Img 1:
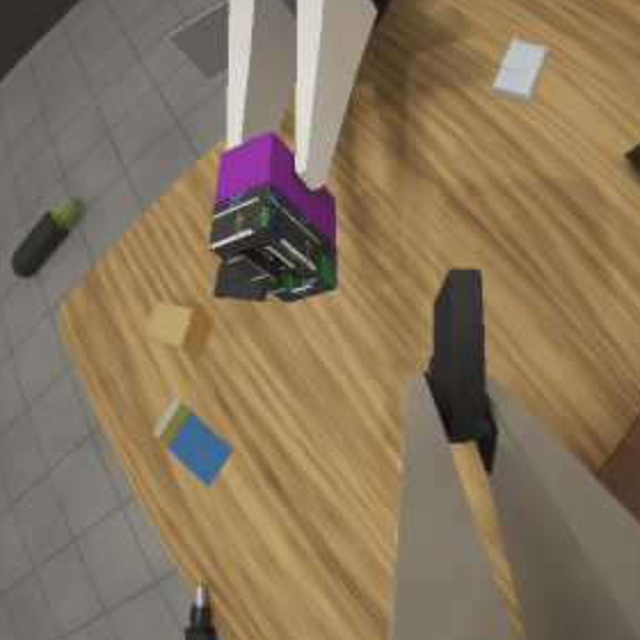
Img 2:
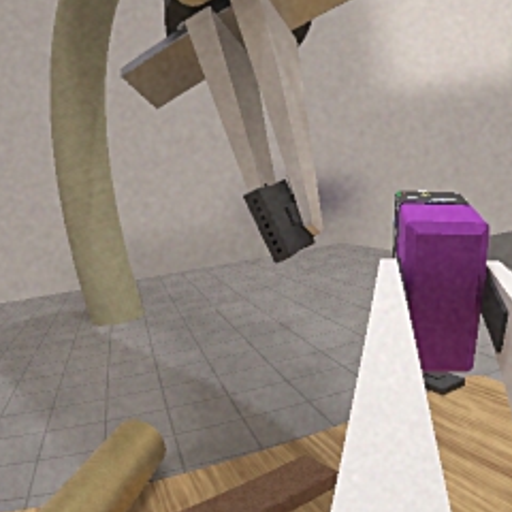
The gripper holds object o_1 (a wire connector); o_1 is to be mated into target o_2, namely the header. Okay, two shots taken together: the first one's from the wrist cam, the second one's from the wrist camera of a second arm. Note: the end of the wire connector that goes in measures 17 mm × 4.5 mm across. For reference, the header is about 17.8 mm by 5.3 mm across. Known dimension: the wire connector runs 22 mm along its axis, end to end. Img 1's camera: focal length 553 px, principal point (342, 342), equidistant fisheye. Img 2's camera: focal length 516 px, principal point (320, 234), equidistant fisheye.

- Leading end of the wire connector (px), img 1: (454, 288)
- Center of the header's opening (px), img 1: (276, 270)
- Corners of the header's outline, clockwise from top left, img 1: (235, 253), (259, 244), (313, 286), (291, 293)
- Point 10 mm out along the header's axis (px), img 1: (275, 319)
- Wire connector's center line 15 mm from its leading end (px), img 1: (457, 389)
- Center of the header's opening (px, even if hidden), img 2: (424, 254)
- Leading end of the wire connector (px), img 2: (266, 226)
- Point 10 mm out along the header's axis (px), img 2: (419, 240)
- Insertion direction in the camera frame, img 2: [-0.07, 0.28, -0.96]
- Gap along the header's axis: 13.8 mm
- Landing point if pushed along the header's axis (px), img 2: (254, 244)
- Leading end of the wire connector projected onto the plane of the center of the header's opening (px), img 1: (443, 213)

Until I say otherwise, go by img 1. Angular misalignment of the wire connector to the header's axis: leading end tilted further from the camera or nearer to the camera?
Nearer

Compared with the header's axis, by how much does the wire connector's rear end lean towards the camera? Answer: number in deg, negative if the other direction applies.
-10

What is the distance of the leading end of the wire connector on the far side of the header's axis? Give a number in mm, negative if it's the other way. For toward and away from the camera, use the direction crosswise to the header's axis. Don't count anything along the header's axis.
-15.7

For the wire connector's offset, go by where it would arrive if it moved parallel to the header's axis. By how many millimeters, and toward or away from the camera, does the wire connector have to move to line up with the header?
15.7 mm away from the camera.

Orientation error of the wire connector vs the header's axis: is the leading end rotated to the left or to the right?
Right

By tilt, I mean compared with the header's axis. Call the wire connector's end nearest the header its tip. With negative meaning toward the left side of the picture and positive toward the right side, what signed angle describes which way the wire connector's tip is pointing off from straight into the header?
+3°

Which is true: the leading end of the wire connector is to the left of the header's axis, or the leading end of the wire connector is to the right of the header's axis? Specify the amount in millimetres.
29.1 mm right

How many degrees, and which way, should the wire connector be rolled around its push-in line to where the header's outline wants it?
27° counterclockwise.

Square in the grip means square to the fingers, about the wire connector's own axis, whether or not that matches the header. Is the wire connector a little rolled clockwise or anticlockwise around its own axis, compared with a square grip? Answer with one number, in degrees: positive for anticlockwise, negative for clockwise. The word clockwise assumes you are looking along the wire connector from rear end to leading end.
0
